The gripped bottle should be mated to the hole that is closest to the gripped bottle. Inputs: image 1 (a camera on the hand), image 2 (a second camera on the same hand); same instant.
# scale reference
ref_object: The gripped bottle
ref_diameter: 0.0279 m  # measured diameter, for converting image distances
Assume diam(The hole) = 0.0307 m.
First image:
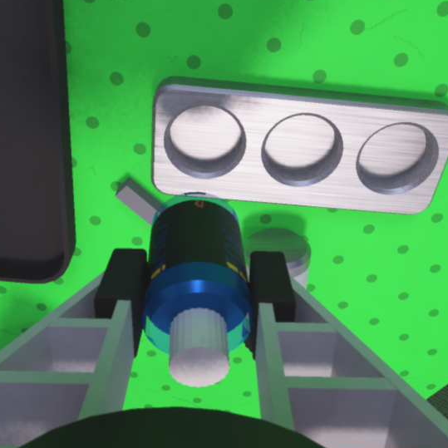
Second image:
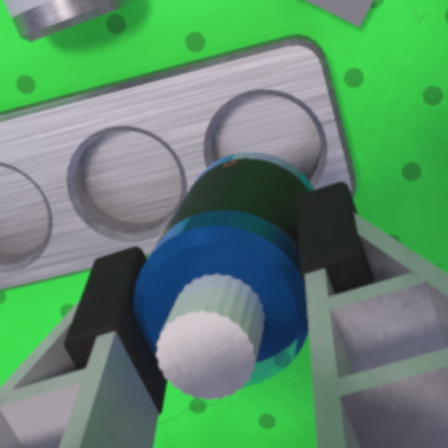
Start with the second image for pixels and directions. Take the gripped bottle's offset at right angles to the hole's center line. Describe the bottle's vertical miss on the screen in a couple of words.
Too far up

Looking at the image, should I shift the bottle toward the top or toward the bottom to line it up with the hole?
Shift it toward the bottom of the image.

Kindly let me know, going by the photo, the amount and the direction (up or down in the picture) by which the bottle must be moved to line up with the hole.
Down, 1.9 mm

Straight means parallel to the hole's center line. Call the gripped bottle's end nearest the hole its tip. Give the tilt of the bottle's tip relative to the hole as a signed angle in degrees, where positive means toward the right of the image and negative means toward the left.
+3°

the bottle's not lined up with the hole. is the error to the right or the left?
to the right

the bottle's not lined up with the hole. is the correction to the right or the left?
to the left
